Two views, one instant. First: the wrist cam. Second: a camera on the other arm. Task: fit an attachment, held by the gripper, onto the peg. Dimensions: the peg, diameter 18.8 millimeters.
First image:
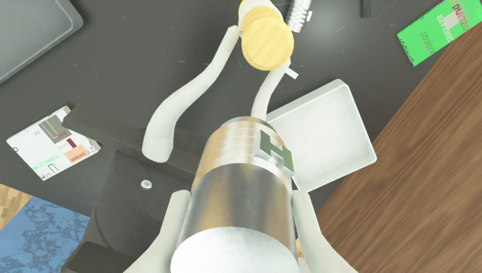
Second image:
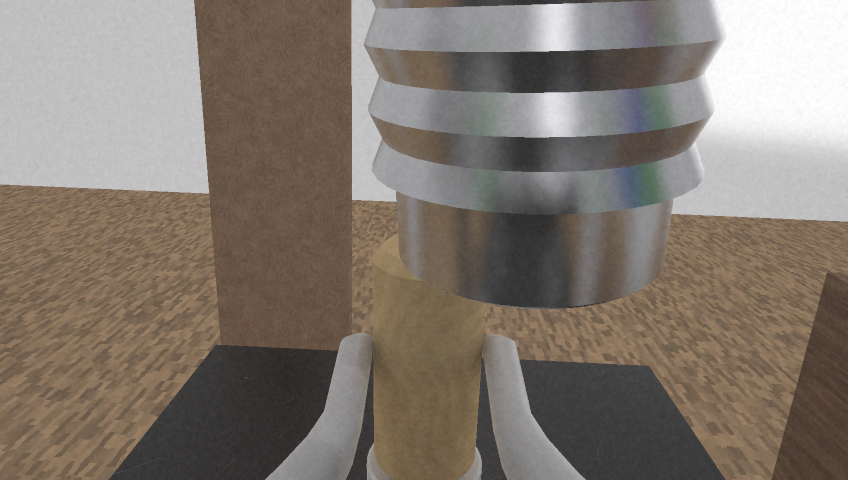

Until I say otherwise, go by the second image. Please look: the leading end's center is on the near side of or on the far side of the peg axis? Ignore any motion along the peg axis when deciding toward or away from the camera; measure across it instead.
near side

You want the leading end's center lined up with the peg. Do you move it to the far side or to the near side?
far side

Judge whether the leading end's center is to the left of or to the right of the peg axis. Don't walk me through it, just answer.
right

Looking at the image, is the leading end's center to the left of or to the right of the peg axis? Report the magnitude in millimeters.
right, 11.6 mm

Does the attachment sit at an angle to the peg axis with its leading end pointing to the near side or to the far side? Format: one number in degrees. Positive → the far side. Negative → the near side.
2

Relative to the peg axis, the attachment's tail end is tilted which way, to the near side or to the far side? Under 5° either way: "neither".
neither

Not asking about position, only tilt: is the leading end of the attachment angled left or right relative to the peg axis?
right
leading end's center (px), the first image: (246,147)
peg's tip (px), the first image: (268,46)
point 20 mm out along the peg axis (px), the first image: (273,60)
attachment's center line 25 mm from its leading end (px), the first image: (242,188)
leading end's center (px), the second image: (526,247)
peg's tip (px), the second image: (430,245)
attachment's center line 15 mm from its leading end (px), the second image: (533,90)
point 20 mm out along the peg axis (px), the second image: (434,119)
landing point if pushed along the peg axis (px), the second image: (515,362)
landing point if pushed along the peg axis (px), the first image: (246,131)

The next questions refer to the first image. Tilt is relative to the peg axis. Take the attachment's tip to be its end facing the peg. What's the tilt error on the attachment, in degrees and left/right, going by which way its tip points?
4° right

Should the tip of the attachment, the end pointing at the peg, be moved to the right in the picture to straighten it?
No
